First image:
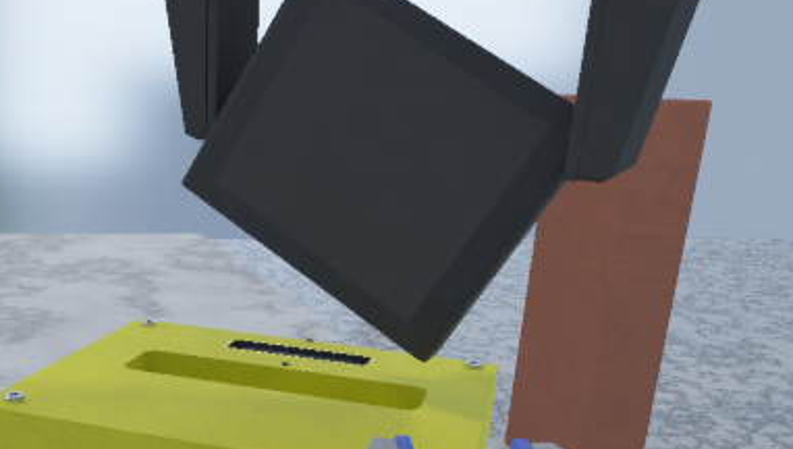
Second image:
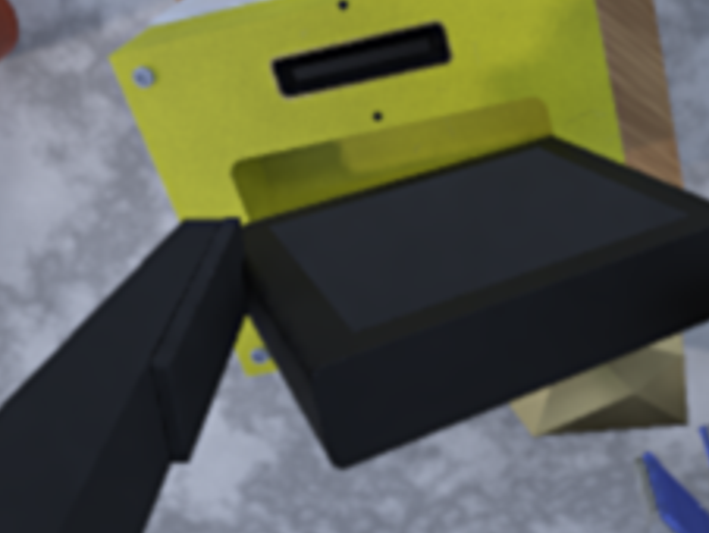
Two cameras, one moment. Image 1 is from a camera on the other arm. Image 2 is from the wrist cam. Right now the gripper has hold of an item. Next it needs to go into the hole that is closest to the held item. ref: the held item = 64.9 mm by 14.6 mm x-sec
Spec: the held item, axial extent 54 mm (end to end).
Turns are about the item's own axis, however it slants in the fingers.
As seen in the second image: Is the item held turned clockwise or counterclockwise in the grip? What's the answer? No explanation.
counterclockwise

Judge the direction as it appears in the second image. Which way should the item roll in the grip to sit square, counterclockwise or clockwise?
clockwise

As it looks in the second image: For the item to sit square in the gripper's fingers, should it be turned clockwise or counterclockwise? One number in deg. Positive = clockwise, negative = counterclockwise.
+10
